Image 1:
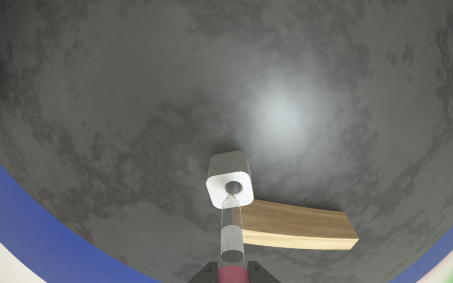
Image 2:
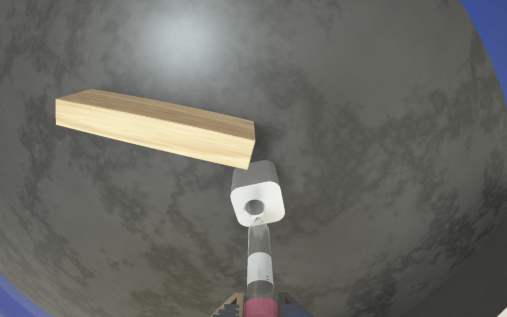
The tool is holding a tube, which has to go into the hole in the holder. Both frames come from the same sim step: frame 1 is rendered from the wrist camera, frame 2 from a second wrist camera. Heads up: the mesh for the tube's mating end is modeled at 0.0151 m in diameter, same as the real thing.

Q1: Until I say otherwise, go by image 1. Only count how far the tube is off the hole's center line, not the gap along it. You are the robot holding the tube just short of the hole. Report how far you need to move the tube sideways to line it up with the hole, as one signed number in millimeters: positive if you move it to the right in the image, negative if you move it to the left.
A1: +2.4 mm
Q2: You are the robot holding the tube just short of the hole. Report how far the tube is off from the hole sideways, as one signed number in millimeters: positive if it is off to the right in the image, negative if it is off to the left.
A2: -2.4 mm
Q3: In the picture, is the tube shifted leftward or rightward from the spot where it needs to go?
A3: It's shifted leftward.
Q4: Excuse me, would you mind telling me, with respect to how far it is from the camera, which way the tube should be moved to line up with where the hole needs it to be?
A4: Farther from the camera
